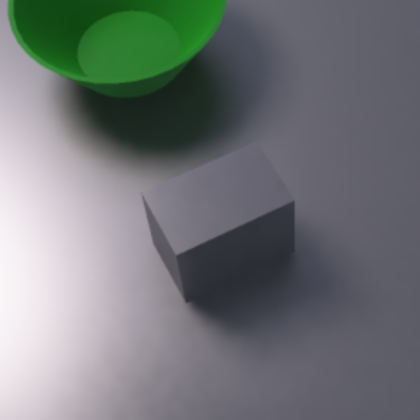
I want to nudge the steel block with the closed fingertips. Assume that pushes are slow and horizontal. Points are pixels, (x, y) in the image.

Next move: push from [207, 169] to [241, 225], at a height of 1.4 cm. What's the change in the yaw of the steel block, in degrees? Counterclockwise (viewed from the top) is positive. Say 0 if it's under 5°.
-30
